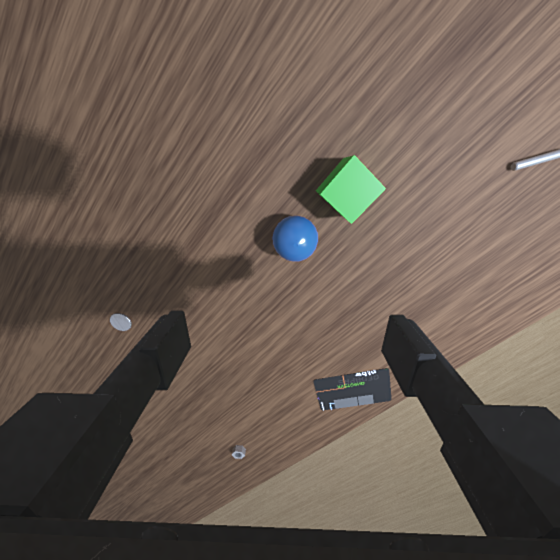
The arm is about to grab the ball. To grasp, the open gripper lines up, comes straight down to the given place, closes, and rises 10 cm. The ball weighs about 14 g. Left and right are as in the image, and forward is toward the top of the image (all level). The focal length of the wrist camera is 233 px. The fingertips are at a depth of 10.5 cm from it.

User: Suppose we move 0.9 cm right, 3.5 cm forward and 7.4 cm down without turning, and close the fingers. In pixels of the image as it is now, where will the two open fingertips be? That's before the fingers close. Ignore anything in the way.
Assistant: (235, 220) and (366, 221)

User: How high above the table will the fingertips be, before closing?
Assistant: 3.9 cm

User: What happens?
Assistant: The fingers miss it, and close on air.

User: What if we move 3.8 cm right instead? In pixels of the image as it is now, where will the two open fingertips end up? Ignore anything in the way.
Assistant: (271, 331) and (471, 334)

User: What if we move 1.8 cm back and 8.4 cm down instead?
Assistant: (231, 284) and (340, 286)

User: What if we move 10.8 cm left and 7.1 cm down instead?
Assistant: (81, 268) and (199, 269)

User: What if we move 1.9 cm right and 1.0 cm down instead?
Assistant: (234, 317) and (416, 320)
